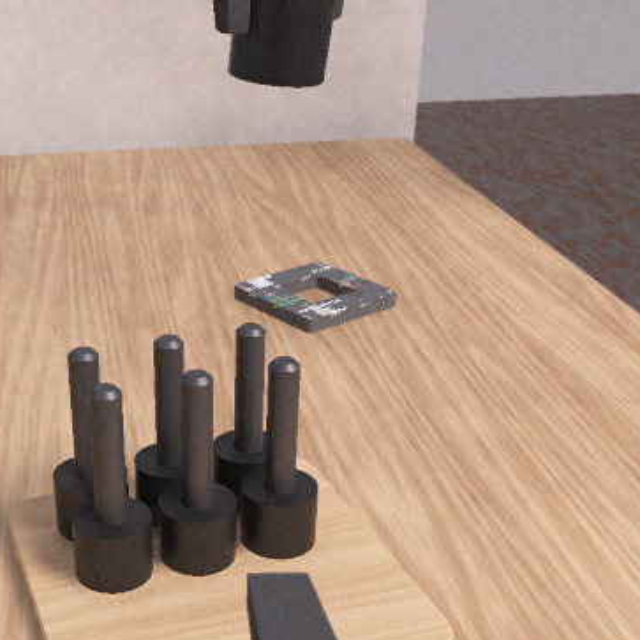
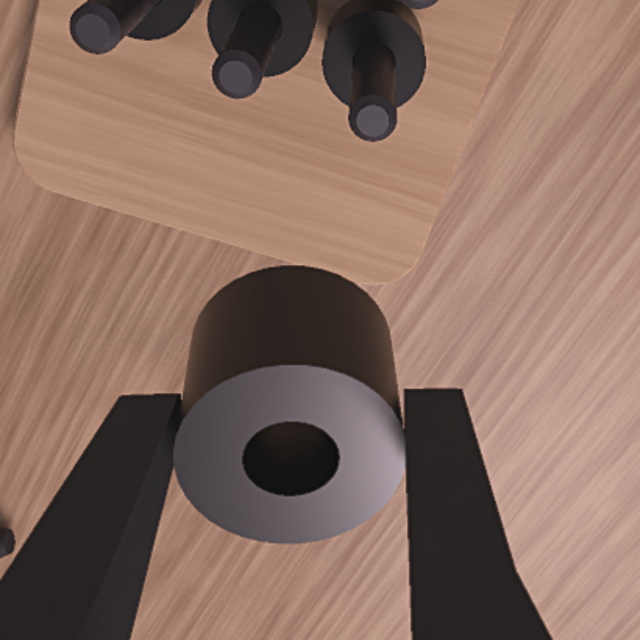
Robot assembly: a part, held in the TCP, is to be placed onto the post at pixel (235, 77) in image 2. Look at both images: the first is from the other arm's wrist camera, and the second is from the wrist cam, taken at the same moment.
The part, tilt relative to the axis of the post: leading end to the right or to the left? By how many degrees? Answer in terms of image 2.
5 degrees left
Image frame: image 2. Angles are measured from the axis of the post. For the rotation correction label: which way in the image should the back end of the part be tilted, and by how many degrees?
Left, 5°
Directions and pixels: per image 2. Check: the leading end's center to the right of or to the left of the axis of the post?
Right
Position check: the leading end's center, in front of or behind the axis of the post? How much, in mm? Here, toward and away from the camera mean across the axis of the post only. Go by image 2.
5 mm behind
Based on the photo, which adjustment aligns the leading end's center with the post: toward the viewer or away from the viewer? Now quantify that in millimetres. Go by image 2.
5 mm toward
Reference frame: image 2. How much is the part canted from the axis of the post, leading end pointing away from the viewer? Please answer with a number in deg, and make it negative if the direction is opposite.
-3
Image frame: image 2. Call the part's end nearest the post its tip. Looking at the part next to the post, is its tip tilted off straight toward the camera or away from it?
Its tip is tilted off toward the camera.
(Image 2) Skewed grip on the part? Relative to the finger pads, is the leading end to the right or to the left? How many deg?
4 degrees left
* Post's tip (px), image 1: (196, 373)
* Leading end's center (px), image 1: (275, 77)
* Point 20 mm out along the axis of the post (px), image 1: (196, 298)
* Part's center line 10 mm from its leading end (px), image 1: (281, 28)
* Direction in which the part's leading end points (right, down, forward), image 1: [-0.08, 0.86, 0.50]
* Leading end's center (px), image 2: (292, 349)
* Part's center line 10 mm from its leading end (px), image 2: (291, 409)
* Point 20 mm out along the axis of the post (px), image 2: (217, 113)
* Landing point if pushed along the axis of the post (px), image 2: (325, 134)
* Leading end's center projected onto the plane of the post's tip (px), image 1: (266, 371)
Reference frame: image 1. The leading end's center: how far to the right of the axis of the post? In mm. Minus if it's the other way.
17
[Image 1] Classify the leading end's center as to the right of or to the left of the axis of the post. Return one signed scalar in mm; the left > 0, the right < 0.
-17
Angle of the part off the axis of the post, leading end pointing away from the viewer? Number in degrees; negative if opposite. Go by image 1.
1
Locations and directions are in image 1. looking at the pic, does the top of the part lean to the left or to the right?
right
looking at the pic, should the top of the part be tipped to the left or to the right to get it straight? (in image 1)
left
